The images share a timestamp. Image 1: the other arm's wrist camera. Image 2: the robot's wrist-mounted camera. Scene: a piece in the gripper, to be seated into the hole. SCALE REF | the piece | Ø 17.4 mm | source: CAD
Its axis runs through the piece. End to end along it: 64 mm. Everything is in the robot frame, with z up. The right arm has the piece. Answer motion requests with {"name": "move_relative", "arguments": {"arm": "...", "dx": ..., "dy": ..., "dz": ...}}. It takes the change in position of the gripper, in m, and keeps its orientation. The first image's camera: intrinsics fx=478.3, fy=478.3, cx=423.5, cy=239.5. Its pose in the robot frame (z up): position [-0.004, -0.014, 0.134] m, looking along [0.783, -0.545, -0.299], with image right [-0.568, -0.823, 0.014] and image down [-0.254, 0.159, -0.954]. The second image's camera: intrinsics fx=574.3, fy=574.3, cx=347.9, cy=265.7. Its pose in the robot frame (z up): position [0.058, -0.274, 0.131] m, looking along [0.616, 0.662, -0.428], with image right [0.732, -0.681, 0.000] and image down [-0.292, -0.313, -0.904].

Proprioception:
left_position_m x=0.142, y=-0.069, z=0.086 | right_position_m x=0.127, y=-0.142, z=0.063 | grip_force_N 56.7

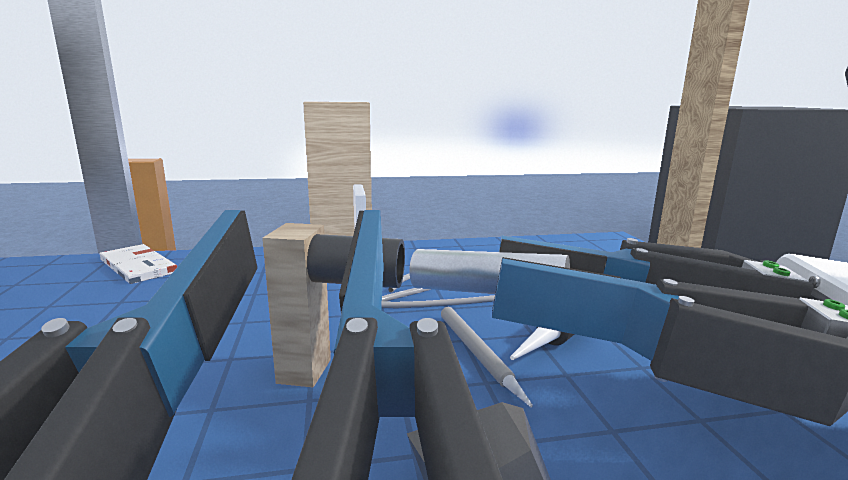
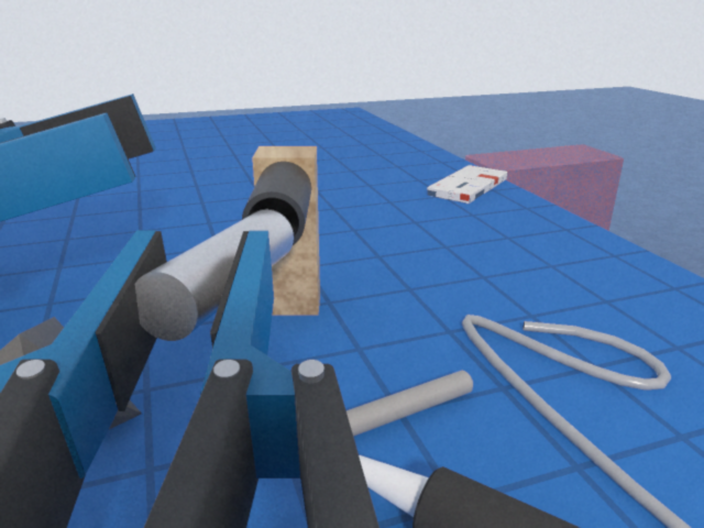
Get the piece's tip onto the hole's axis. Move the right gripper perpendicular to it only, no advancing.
{"name": "move_relative", "arguments": {"arm": "right", "dx": 0.000, "dy": 0.000, "dz": 0.002}}

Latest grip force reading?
56.7 N
